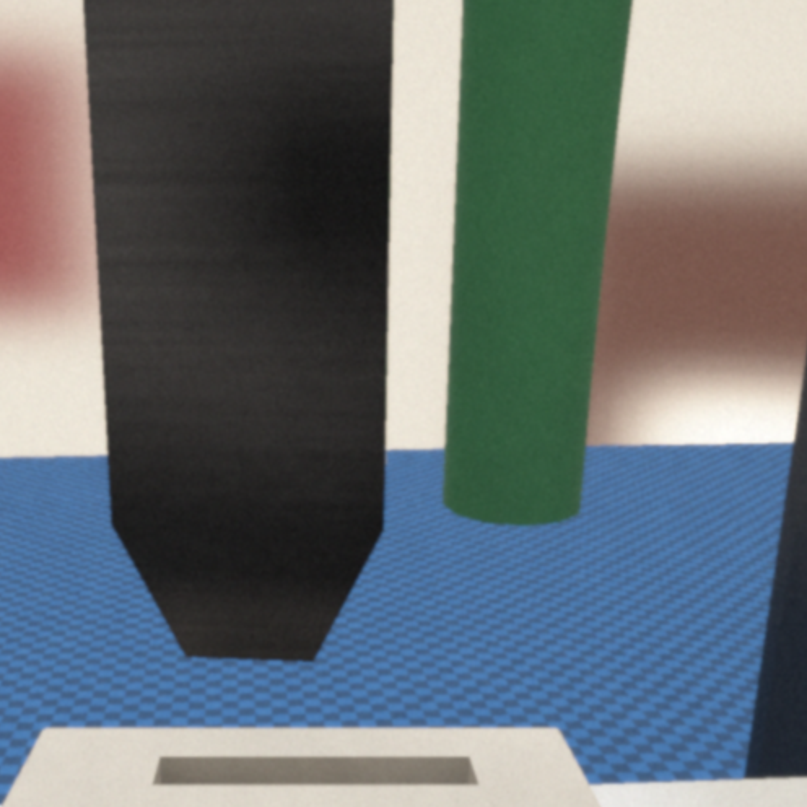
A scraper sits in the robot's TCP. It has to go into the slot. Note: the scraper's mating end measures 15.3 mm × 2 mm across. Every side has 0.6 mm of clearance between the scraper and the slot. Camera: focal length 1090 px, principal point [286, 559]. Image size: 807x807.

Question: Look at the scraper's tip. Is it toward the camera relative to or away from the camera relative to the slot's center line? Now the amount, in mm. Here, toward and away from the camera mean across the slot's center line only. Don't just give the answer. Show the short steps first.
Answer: Tip at [250, 656], slot at [314, 770]
Gap along the axis ≈ 3.1 mm
Pushed straight in, it lands at [251, 705]
Its miss has a component of 64.9 px away from the camera
Scale that way ≈ 7.72 px/mm
Offset = 64.9 / 7.72 = 8.4 mm
=> 8.4 mm away

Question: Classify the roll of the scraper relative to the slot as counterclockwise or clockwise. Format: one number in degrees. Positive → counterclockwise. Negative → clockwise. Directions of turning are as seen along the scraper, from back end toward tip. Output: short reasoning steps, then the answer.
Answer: Across its tip, its midline runs from [187, 654] to [314, 659]
Matched to the slot, that would run from [186, 656] to [314, 656]
So it's rolled about 6° clockwise
=> -6

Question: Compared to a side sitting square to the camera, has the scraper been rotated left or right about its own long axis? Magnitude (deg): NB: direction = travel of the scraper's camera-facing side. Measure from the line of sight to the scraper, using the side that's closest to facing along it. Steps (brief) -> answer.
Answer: Across its tip, its midline runs from [187, 654] to [314, 659]
Square to the camera, that would run from [186, 657] to [314, 655]
So it's rolled about 9° left
=> 9 deg left
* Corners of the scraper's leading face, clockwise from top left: [189, 651], [315, 655], [313, 662], [185, 657]
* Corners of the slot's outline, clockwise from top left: [159, 756], [469, 756], [478, 784], [152, 784]
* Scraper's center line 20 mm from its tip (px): [244, 304]
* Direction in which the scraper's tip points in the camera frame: [0.01, 0.96, 0.28]
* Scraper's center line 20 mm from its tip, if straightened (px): [244, 304]
